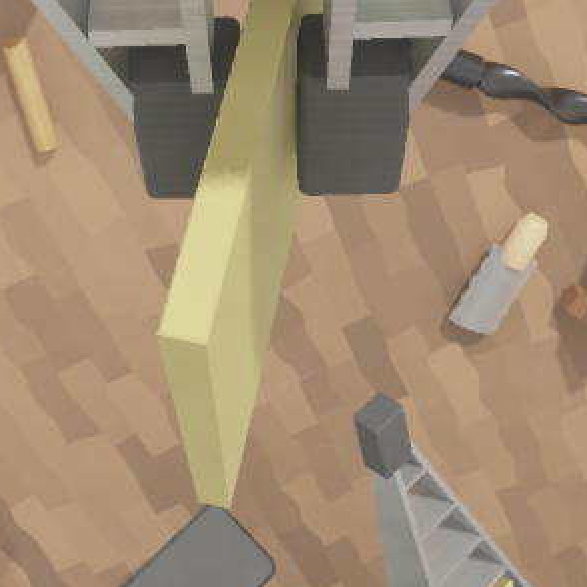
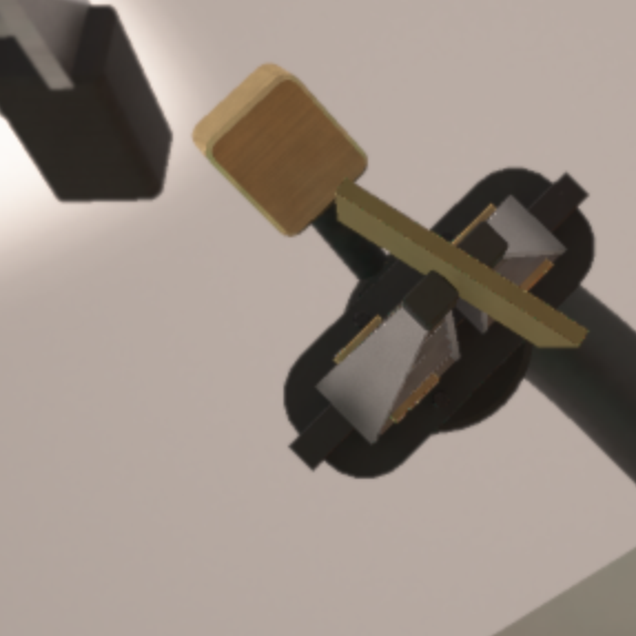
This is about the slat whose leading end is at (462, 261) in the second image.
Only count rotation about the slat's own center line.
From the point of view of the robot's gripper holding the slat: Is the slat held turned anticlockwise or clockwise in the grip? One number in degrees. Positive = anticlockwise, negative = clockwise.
-13
